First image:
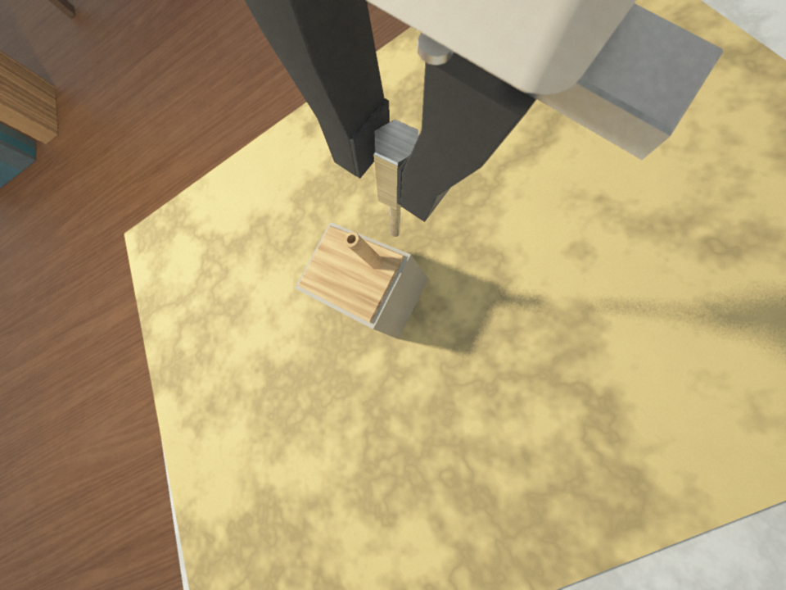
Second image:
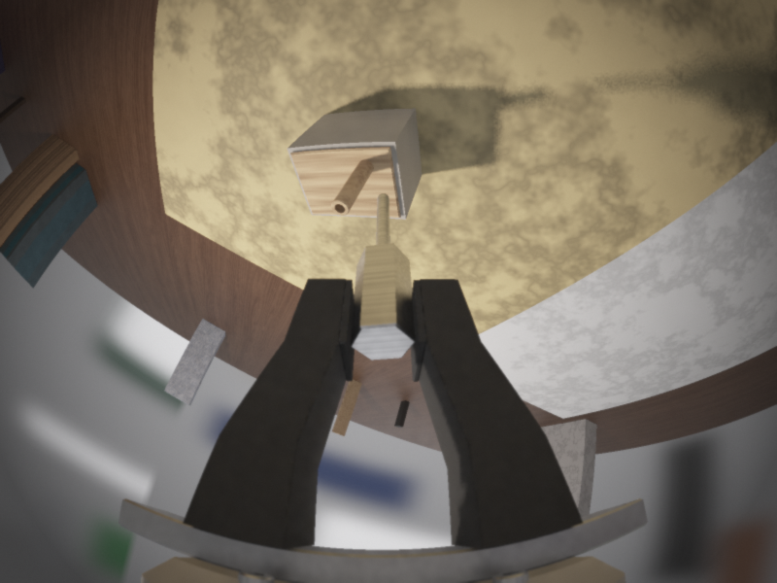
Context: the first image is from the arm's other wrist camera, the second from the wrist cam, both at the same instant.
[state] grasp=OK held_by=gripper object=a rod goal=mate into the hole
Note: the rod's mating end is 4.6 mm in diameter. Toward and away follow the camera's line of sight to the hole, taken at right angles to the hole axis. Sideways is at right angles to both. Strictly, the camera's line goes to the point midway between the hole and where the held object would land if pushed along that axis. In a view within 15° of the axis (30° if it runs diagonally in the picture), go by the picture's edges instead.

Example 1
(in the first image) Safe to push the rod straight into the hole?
Not yet. Swing the rod's rear end 12.3° left and 13.1° away from the camera, pivoting on its tip. Move the rod 19 mm left and 18 mm away from the camera. Then slide it straight in.

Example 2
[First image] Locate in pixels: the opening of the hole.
(351, 239)

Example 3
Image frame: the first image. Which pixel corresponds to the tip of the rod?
(395, 232)

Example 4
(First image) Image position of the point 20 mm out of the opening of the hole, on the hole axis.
(333, 222)

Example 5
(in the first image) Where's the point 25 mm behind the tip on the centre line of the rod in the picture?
(395, 208)

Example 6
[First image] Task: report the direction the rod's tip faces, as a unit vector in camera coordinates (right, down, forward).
[0.00, 0.21, 0.98]

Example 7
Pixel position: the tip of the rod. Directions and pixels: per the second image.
(383, 198)

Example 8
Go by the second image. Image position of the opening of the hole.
(339, 208)

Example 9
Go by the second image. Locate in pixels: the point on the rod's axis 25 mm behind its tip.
(383, 234)

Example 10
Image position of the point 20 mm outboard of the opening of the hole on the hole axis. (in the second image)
(322, 238)

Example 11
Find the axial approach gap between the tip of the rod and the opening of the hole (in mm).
5

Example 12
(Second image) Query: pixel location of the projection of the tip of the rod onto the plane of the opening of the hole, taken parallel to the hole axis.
(386, 191)

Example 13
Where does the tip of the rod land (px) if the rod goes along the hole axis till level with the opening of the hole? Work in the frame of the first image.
(398, 236)
